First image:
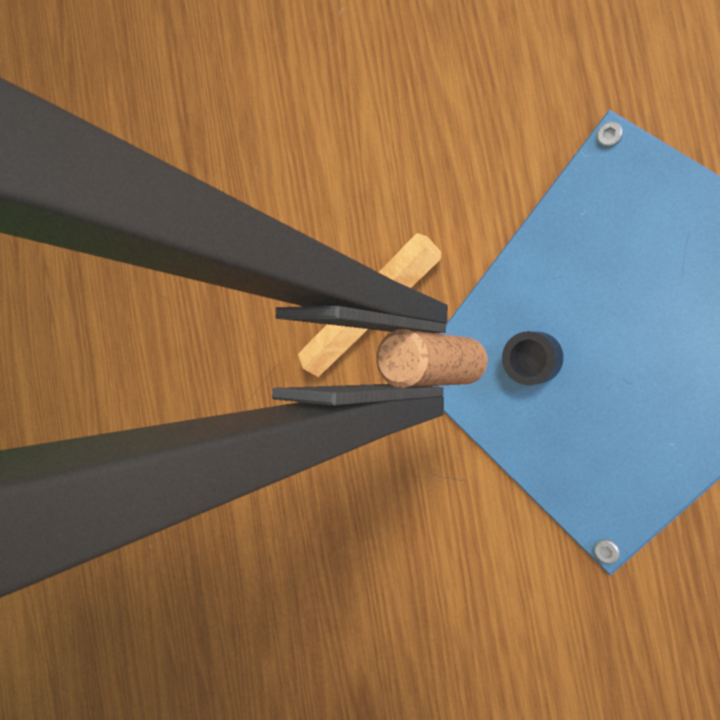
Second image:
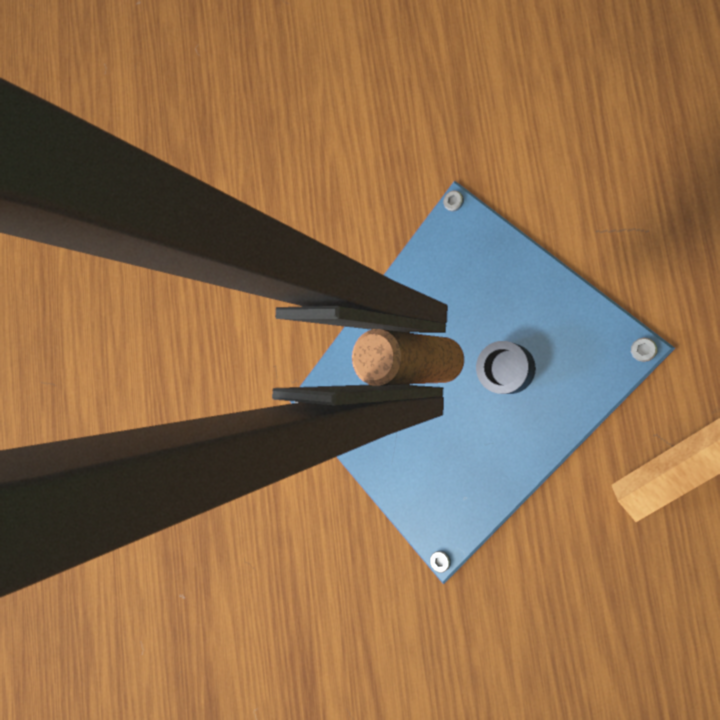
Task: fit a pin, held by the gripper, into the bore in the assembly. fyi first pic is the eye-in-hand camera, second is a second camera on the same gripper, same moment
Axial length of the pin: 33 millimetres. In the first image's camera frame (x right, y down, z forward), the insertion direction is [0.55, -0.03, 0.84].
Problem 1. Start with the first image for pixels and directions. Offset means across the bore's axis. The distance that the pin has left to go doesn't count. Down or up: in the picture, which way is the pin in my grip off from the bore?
up
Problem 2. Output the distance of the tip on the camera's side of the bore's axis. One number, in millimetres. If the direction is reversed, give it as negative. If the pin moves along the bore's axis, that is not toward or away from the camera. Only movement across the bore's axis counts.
0
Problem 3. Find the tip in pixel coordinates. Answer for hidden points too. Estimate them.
x=466, y=360
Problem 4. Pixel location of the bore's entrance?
x=528, y=358
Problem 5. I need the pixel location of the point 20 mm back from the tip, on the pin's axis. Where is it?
x=429, y=359
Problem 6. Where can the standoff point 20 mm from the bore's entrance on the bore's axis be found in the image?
x=504, y=360
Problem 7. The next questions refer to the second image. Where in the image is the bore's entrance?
x=501, y=367
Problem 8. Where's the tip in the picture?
x=444, y=360
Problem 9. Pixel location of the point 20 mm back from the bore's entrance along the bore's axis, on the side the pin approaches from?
x=478, y=363
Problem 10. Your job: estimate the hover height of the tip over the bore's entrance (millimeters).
45
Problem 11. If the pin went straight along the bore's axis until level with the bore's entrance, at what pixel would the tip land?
x=502, y=369
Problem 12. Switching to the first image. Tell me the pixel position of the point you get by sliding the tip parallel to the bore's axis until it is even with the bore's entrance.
x=526, y=356
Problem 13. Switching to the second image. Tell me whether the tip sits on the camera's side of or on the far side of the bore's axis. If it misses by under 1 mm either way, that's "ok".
ok
